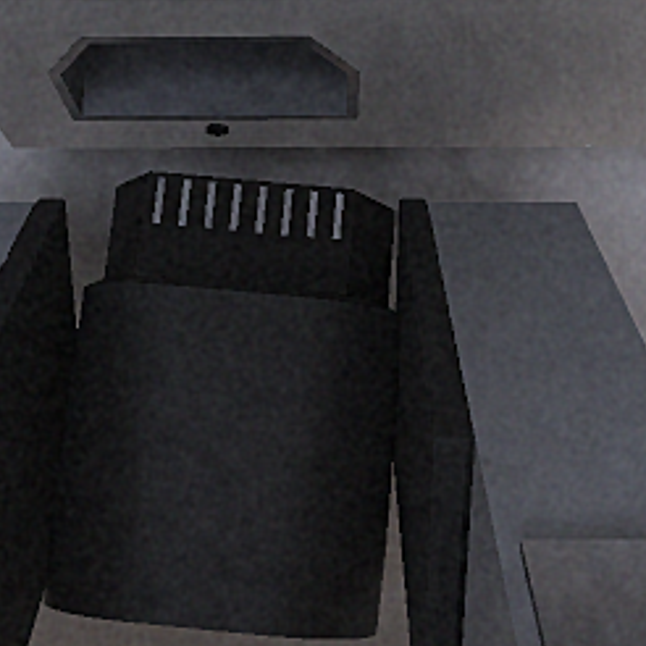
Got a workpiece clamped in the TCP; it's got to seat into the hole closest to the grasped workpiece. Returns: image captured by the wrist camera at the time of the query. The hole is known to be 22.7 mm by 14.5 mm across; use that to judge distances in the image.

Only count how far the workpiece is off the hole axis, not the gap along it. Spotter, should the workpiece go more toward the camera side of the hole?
Yes

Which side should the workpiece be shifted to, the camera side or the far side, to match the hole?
The camera side, 4 mm.

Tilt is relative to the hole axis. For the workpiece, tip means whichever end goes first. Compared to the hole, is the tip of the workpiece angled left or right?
Right.

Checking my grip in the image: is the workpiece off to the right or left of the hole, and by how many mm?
Right, 4 mm

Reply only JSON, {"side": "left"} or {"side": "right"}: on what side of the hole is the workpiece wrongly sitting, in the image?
{"side": "right"}

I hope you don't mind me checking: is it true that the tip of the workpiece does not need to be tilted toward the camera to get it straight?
Yes

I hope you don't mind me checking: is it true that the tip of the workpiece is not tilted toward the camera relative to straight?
No
